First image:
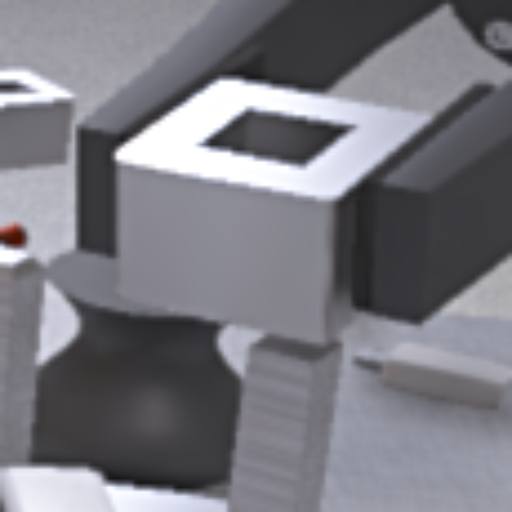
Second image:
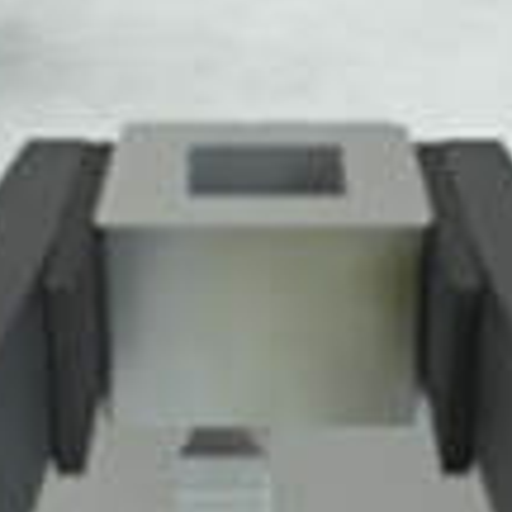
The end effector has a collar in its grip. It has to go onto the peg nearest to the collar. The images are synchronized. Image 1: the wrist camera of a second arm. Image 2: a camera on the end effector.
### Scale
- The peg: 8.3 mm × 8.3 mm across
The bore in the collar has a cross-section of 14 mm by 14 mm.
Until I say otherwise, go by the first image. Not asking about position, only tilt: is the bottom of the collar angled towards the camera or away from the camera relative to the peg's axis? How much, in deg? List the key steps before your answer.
Bottom at [269, 278]
10 mm back along its center line: [272, 201]
If it were straight, that would be at [280, 197]
The difference has a component of 3.1 px towards the camera
At about 2.5 px/mm, that's 3.1 / 2.5 = 1.2 mm
Its top leans asin(1.2 / 10) = 7° that way, so its bottom points away from the camera
Answer: away, 7 degrees
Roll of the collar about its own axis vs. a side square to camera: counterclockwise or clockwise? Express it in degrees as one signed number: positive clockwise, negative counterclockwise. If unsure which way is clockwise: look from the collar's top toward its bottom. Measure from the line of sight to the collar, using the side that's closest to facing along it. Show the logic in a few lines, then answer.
Across its bottom, its midline runs from [167, 255] to [377, 301]
Square to the camera, that would run from [154, 276] to [388, 280]
So it's rolled about 26° clockwise
Answer: +26
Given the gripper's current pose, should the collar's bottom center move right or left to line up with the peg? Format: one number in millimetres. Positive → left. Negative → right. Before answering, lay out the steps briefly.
Bottom at [269, 278], peg at [298, 332]
Gap along the axis ≈ 5.9 mm
Pushed straight on, it lands at [263, 324]
Its miss has a component of 35.2 px left
Scale that way ≈ 8.66 px/mm
Offset = 35.2 / 8.66 = 4.1 mm
Answer: -4.1
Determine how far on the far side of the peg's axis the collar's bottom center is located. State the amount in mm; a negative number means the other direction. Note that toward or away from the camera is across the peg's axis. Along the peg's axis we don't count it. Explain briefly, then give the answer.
The first image: bottom at [269, 278], peg at [298, 332]
The second image: bottom at [264, 357], peg at [220, 414]
Let g be the gap along the axis, d the offset away from the first image's camera, and s the offset to the right in the first image
s ≈ -4.1 mm
In the first image it looks 6.0 mm out along the axis: 0.94 g + 0.34 d = 6.0
In the second image it looks 4.9 mm out along the axis: 0.81 g - 0.55 d - 0.2 s = 4.9
Solving: g = 5.9 mm, d = 1.3 mm
Answer: +1.3
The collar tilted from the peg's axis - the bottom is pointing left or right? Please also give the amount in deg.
right, 5 degrees
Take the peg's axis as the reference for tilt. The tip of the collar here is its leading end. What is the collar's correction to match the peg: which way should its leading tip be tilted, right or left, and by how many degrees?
Left, 5 degrees
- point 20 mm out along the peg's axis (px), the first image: [320, 170]
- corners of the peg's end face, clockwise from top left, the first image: [269, 332], [288, 321], [326, 331], [308, 342]
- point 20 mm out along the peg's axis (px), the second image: [210, 226]
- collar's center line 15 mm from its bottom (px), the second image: [264, 202]
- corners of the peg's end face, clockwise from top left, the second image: [194, 399], [247, 398], [247, 430], [192, 431]
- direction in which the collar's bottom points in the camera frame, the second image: [0.00, 0.93, 0.36]
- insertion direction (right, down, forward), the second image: [0.03, 0.87, 0.49]
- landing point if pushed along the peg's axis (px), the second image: [266, 410]
